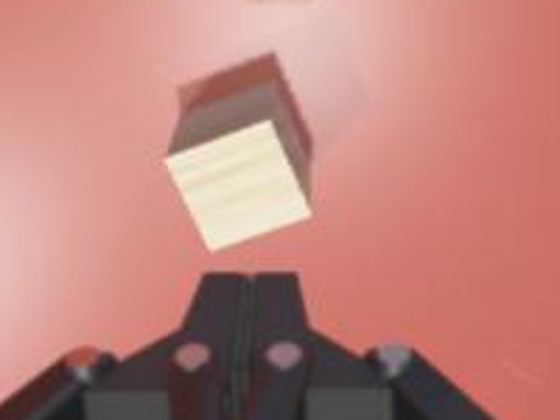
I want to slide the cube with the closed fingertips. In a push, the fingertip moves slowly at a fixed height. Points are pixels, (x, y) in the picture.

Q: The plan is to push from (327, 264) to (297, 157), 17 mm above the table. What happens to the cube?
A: It slides, and turns counterclockwise by about 25° (seen from above).
